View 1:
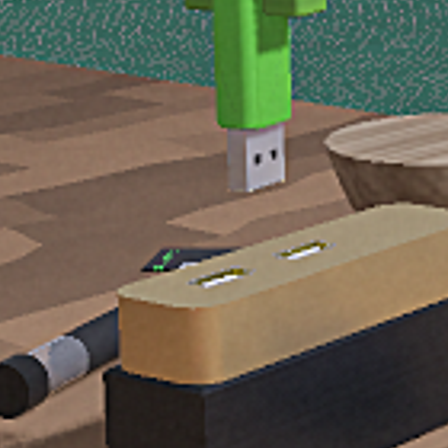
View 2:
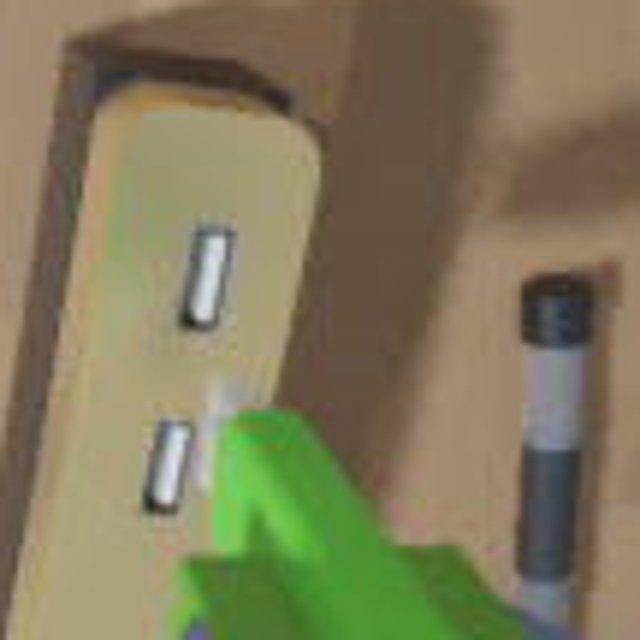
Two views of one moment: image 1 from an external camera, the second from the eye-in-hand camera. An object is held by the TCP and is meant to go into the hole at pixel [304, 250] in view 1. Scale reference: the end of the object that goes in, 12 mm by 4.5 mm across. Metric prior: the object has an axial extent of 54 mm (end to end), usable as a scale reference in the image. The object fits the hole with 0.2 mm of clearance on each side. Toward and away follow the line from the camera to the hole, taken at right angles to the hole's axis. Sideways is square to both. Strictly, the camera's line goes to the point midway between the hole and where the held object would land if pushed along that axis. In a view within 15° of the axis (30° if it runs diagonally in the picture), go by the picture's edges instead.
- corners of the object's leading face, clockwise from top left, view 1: (228, 190), (266, 177), (285, 180), (248, 193)
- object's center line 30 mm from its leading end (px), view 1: (251, 26)
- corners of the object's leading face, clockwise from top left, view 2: (209, 374), (250, 373), (238, 477), (198, 478)
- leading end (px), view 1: (257, 185)
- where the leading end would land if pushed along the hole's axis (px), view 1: (260, 263)
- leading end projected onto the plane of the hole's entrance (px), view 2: (192, 373)
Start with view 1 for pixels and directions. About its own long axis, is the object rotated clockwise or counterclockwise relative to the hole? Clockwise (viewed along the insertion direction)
counterclockwise
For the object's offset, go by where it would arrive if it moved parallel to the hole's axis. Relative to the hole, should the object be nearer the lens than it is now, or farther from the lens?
Farther
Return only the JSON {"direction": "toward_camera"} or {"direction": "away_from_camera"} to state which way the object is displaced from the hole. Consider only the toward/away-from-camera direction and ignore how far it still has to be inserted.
{"direction": "toward_camera"}
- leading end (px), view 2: (224, 426)
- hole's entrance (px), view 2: (168, 468)
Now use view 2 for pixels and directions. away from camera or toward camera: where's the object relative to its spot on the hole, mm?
toward camera, 9 mm
